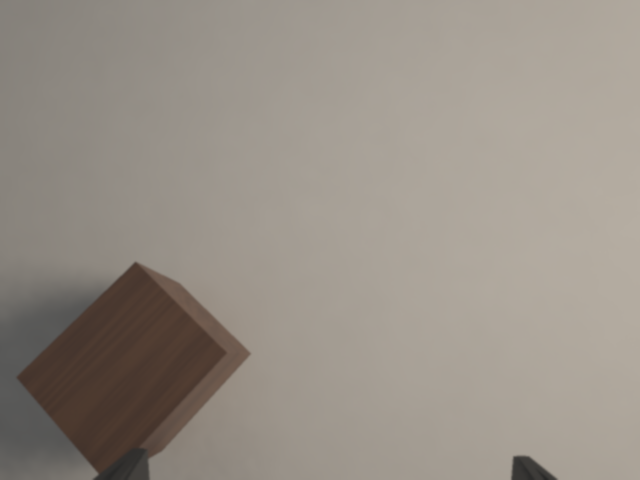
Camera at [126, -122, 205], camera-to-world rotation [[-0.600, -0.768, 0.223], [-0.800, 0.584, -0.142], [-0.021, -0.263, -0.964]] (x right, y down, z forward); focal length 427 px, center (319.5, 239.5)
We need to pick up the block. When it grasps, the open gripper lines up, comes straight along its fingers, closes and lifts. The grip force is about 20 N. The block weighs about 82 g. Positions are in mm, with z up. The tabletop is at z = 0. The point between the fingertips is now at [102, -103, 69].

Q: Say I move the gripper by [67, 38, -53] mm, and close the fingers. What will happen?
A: It's held firmly, and lifts cleanly.

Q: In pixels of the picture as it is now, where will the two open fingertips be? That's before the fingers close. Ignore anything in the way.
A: [44, 355] and [284, 358]

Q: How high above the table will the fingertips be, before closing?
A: 16 mm
